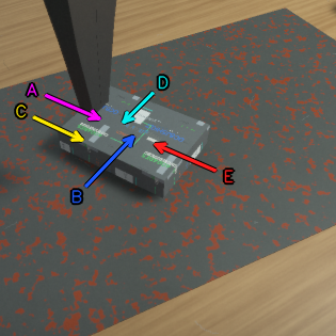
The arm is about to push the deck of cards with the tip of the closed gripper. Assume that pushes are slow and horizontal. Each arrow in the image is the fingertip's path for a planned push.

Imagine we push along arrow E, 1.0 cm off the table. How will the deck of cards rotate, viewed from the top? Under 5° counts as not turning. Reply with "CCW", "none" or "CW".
none
